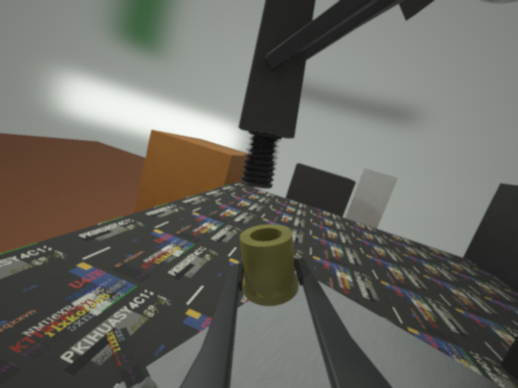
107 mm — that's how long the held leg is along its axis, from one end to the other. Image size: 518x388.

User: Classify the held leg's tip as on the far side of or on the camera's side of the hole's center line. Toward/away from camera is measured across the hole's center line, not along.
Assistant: Camera's side
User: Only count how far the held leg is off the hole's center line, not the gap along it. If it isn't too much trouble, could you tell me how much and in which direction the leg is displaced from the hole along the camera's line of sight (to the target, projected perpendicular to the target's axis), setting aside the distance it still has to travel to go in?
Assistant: 3.2 mm toward the camera
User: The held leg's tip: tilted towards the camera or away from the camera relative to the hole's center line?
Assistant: Towards
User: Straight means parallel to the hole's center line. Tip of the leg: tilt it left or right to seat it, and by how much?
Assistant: Right by 15.6°
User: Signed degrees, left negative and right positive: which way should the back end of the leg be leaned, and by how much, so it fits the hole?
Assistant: -15.6°
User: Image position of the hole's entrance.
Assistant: (266, 234)
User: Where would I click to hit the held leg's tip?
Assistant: (256, 184)
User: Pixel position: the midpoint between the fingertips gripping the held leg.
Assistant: (267, 72)
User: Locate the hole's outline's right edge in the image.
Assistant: (282, 232)
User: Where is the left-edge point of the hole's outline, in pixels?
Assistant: (249, 235)
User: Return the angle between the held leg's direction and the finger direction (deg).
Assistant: 47.4
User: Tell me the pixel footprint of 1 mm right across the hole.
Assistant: 2.0
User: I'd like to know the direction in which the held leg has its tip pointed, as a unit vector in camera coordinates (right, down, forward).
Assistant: [-0.18, 0.96, 0.20]
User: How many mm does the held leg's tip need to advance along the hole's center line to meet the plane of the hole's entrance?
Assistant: 26.8 mm
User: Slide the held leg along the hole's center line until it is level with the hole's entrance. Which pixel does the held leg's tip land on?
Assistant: (261, 237)
